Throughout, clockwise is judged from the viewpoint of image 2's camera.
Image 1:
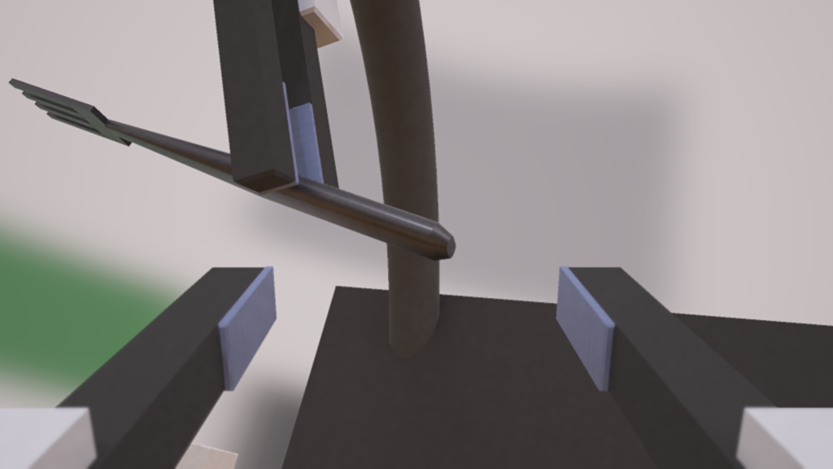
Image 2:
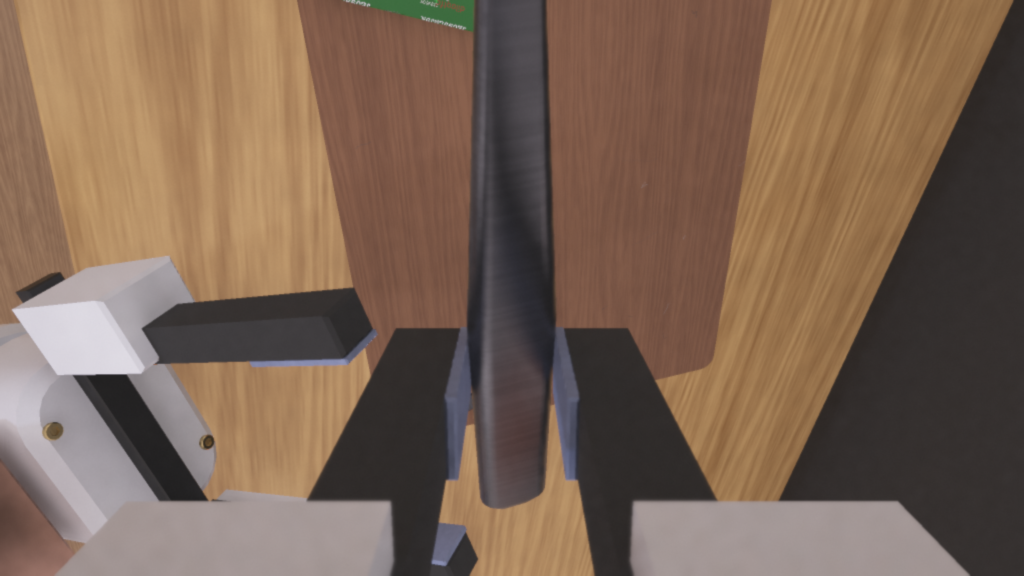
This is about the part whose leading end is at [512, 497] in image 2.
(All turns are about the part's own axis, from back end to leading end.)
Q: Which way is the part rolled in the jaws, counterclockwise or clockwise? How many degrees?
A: counterclockwise, 17°

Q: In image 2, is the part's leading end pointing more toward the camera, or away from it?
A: away
